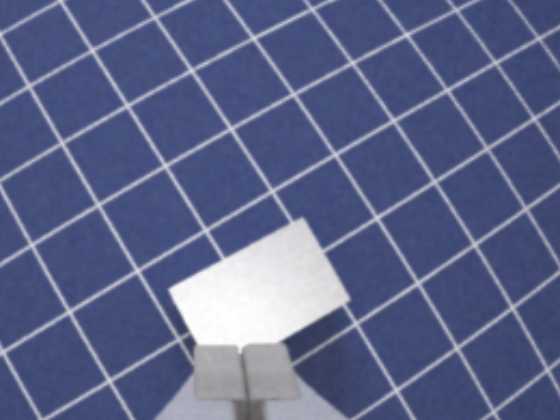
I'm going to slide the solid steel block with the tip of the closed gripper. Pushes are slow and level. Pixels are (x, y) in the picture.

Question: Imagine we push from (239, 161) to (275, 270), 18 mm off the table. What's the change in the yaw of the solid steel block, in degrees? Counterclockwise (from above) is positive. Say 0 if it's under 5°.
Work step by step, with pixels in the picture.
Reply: In the picture, it goes mostly down.
The center of mass is at (257, 299).
The push's line passes right of the center of mass.
Pushing down, right of the center of mass, turns it clockwise.
Answer: -31
